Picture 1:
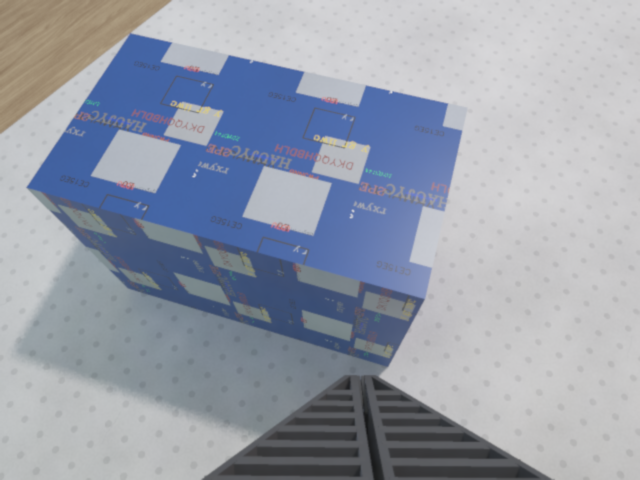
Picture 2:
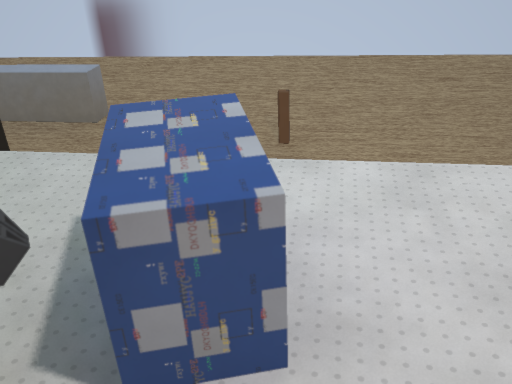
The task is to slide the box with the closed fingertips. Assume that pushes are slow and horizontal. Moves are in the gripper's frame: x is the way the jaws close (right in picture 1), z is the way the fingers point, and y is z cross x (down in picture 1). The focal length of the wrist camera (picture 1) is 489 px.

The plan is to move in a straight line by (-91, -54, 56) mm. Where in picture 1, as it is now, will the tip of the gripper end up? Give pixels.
(106, 177)

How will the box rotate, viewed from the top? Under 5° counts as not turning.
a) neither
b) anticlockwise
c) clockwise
c
